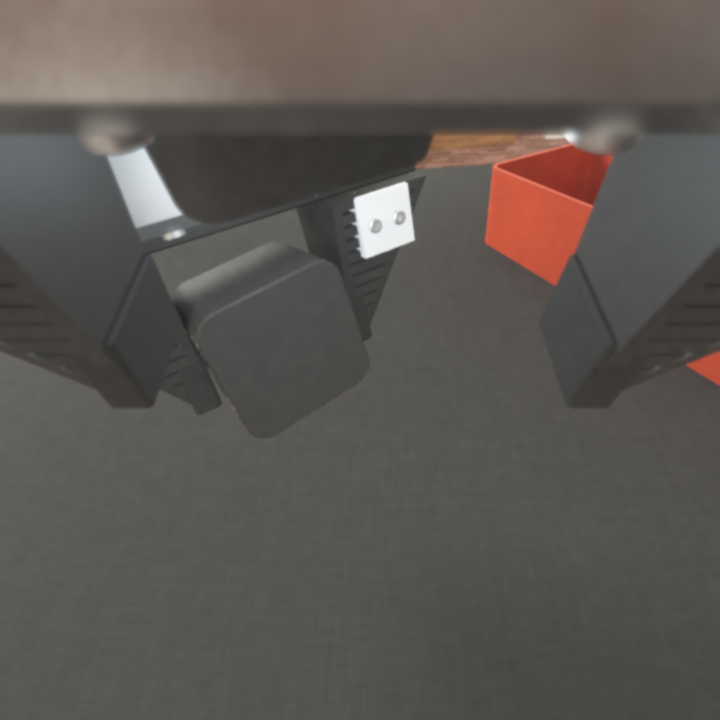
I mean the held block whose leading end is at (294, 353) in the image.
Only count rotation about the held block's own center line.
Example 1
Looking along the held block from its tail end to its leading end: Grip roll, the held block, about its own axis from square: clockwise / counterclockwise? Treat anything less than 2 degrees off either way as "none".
clockwise

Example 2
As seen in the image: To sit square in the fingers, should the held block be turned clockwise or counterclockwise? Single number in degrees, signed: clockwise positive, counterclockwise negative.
6

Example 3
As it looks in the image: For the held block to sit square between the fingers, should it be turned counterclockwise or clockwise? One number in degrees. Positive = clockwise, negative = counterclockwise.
6

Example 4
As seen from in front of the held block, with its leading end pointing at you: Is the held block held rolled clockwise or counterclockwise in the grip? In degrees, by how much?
counterclockwise, 6 degrees
